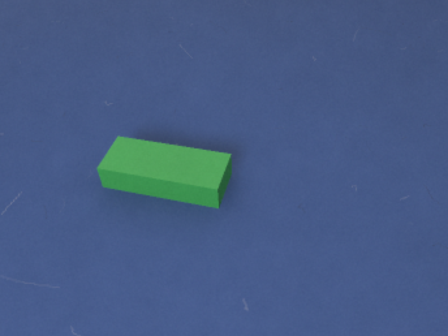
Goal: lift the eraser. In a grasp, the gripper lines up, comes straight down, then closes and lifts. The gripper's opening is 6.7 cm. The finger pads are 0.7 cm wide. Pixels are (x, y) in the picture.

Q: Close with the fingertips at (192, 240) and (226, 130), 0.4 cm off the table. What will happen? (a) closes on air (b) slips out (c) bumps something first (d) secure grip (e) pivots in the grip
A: d
